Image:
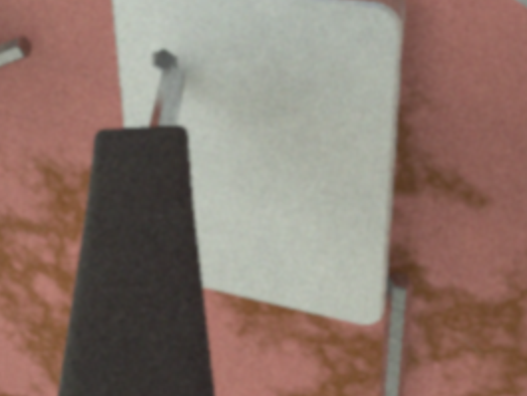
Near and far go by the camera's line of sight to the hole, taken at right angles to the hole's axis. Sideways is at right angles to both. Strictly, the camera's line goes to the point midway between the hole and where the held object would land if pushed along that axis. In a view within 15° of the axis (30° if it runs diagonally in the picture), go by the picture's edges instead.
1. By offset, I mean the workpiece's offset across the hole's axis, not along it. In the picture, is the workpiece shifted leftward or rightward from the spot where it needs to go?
It's shifted rightward.

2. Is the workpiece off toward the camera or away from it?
away

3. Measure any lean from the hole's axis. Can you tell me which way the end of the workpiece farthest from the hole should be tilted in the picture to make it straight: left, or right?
Left
